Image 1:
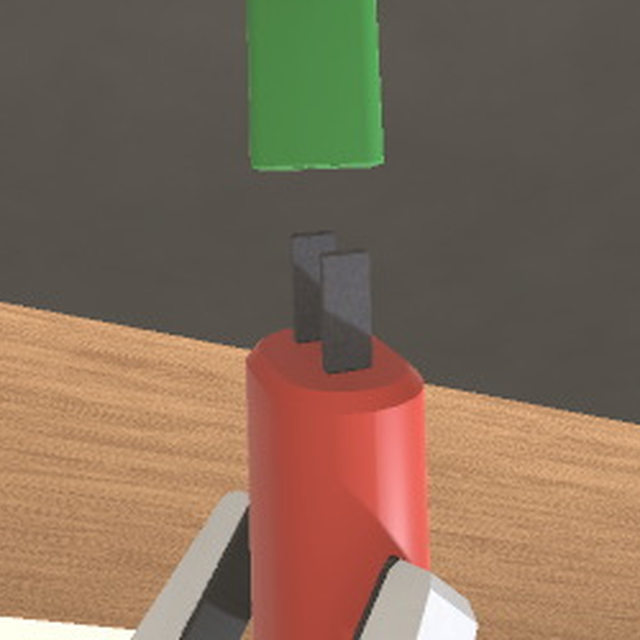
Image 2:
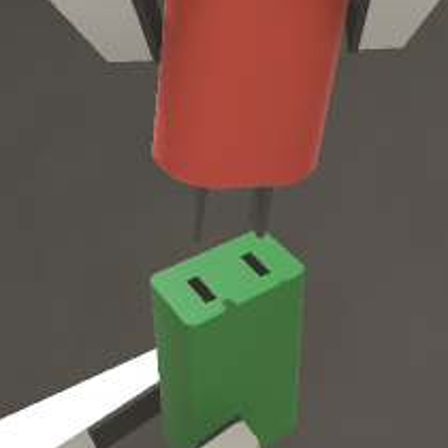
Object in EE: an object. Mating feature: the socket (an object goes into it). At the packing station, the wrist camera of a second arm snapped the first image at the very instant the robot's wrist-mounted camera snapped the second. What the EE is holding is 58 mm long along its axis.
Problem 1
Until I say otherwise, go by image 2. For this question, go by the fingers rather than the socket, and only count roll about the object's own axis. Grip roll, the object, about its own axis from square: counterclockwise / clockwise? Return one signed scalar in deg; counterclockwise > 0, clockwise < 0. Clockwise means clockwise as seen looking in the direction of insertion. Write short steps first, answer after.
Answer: Across its tip, its midline runs from (188,233) to (259,229)
Square in the fingers, that would run from (188,228) to (261,235)
So it's rolled about 16° counterclockwise
Answer: 16

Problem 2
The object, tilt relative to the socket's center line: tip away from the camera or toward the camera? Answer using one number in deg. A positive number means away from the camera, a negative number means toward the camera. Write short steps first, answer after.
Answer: If it were straight, the object would be seen about 51° from end-on
It's seen about 55° from end-on
Its rear end leans 55 - 51 = 4° away from the camera, so its tip points toward the camera
Answer: -4

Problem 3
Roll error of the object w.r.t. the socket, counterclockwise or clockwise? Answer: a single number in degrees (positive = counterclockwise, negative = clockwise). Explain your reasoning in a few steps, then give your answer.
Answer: Across its tip, its midline runs from (188,233) to (259,229)
Matched to the socket, that would run from (193,240) to (254,223)
So it's rolled about 19° clockwise
Answer: -19

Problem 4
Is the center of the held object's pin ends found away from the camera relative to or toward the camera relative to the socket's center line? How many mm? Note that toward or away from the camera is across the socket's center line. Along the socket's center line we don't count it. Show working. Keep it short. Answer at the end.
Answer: Image 2: tip at (224,231), socket at (228,276)
Image 1: tip at (327,240), socket at (311,167)
Let g be the gap along the axis, d the offset away from image 2's camera, and s the offset to the right in image 2
s ≈ -0.7 mm
In image 2 it looks 8.5 mm out along the axis: 0.74 g + 0.68 d = 8.5
In image 1 it looks 9.9 mm out along the axis: 1.0 g + 0.01 d + 0.02 s = 9.9
Solving: g = 9.9 mm, d = 1.7 mm
Answer: 1.7 mm away

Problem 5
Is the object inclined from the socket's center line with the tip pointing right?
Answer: No
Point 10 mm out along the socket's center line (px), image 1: (313,242)
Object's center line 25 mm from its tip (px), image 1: (332,427)
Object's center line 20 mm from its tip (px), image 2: (237,140)
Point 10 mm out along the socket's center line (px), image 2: (228,237)
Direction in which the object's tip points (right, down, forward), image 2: [-0.14, 0.89, 0.44]
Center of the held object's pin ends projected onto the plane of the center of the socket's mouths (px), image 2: (225,270)
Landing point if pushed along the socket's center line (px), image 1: (324,167)

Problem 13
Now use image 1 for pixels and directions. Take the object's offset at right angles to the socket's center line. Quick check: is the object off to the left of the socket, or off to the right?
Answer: It's off to the right.

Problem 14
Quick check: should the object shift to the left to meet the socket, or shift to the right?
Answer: It should shift to the left.

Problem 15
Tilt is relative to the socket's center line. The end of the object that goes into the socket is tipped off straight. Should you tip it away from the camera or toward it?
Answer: away

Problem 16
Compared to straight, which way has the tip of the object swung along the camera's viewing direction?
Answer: Toward the camera
